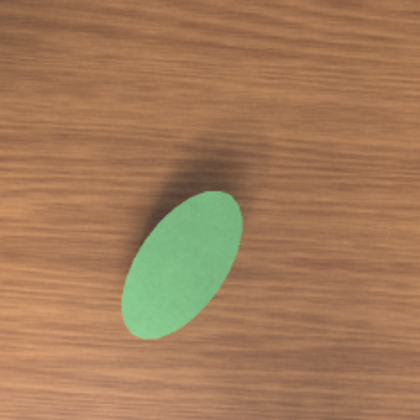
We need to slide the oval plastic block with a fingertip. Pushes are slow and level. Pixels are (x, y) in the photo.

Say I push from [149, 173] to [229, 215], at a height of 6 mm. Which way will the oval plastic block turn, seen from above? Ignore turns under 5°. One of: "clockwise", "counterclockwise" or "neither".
clockwise
